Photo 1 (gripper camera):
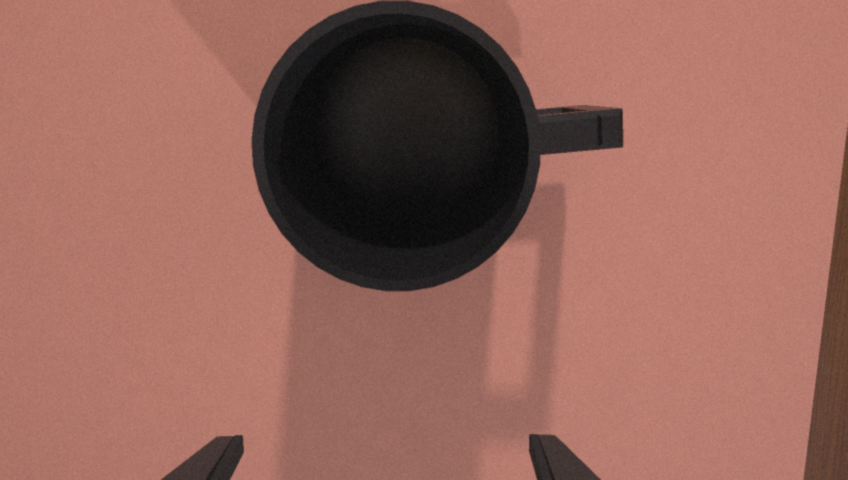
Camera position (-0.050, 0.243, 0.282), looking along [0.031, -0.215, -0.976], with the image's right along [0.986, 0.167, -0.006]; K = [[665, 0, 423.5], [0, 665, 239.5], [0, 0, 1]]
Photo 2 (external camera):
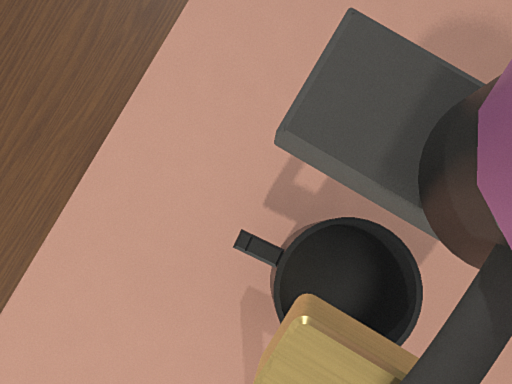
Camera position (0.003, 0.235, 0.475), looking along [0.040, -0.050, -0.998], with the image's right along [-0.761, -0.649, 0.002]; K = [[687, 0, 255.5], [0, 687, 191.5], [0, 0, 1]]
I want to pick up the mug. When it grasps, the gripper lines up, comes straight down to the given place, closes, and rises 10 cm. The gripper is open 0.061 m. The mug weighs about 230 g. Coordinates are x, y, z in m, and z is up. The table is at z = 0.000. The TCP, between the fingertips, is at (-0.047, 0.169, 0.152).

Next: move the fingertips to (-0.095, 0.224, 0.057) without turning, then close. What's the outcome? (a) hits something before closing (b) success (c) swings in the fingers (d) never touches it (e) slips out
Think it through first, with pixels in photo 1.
Open fingertips: (195, 126) and (377, 125)
Their height above the table: 0.057 m
Way in: clear.
The fingers overlap it by 0.031 m from their tips.
Width at the pads: 0.003 m
Once gripped, the pads press on it head-on.
Weight: about 230 g
Center of mass: (418, 138), 0.046 m horizontally from the middle of where it's gripped
The pads can hold that.
Answer: b

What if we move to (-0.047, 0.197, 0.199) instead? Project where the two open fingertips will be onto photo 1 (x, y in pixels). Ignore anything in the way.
(170, 435) and (617, 433)

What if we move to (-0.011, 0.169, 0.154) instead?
(411, 475) and (698, 474)

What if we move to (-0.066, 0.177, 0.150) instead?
(159, 393) and (445, 392)

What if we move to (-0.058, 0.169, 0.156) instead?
(187, 444) and (479, 443)
